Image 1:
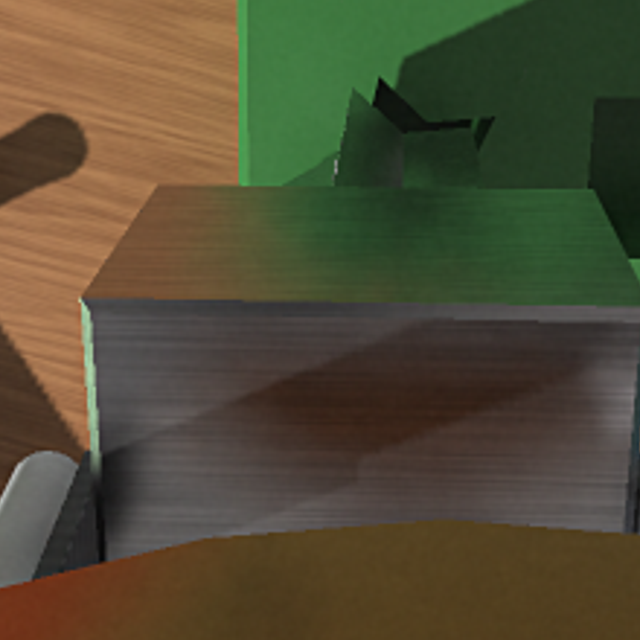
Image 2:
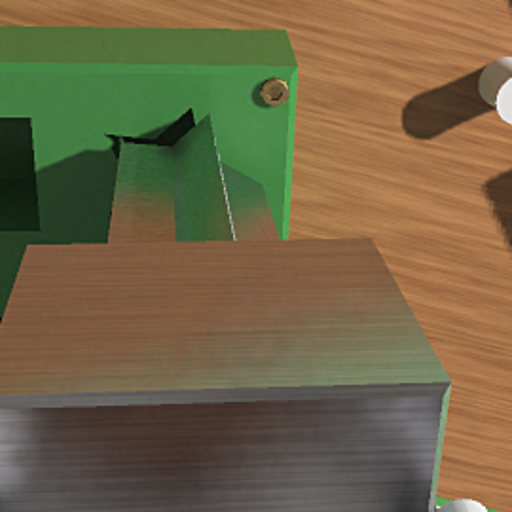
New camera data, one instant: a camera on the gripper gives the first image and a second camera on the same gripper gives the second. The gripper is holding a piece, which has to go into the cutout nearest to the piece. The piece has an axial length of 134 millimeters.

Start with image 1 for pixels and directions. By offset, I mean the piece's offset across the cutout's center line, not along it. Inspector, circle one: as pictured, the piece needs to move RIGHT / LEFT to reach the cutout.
Right
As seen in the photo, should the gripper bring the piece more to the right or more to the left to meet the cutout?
It should bring it more to the right.
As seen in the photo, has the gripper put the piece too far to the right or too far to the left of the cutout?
It has put it too far to the left.
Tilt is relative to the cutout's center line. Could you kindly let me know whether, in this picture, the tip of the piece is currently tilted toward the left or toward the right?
The tip is tilted toward the right.
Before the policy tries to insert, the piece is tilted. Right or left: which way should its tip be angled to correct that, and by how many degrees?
Left, 3 degrees
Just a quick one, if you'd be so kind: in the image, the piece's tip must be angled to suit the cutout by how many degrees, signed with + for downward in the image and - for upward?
+2°
